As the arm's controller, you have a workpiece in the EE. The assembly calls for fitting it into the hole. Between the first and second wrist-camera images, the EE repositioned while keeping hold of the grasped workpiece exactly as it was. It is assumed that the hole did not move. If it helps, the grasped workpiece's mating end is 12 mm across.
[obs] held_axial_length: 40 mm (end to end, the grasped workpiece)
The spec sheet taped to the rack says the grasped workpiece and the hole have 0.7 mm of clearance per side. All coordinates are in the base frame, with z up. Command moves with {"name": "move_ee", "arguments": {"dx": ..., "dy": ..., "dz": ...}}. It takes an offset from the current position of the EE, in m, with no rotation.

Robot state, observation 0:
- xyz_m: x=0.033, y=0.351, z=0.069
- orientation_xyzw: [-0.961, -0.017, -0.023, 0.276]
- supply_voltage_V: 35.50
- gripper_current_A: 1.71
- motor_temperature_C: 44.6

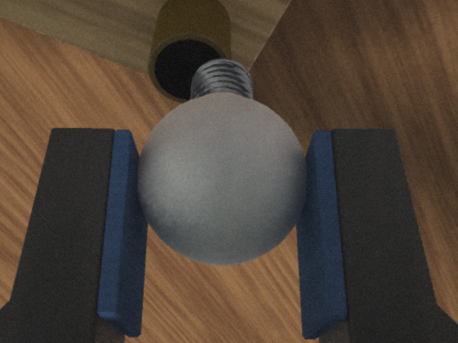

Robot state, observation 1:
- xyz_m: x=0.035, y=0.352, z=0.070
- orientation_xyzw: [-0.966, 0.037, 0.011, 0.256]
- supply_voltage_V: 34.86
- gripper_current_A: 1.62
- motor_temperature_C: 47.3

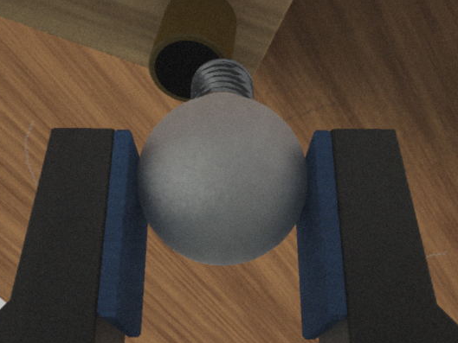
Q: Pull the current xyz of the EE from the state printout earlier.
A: x=0.035, y=0.352, z=0.070
